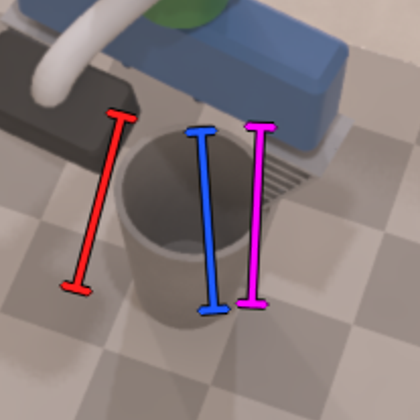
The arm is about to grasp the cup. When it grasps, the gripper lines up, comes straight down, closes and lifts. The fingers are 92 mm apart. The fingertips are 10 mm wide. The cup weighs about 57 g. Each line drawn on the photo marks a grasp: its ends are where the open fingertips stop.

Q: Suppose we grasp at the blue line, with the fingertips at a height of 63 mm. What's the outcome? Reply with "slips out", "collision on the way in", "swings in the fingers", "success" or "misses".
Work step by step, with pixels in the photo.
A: Open fingertips: (200, 131) and (213, 309)
Way in: clear.
The fingers overlap it by 28 mm from their tips.
Width at the pads: 68 mm
Once gripped, the pads press on it head-on.
Weight: about 57 g
Center of mass: (189, 240), 8 mm horizontally from the middle of where it's gripped
The pads can hold that.
Answer: success
